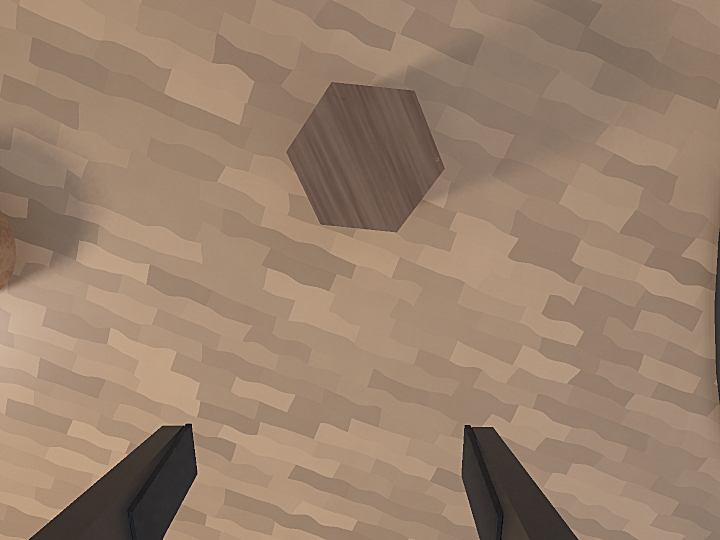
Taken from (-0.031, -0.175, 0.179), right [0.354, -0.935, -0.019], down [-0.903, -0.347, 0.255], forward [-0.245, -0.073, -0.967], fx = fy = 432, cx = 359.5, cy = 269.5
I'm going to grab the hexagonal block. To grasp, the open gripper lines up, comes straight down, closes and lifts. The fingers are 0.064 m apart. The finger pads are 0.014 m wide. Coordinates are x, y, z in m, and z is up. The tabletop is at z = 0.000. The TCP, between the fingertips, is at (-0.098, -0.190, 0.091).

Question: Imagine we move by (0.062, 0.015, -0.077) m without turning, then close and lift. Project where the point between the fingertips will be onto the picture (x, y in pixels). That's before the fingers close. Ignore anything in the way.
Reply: (364, 168)

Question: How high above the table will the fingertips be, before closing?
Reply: 0.013 m

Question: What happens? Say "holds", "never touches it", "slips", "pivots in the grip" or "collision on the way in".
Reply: holds
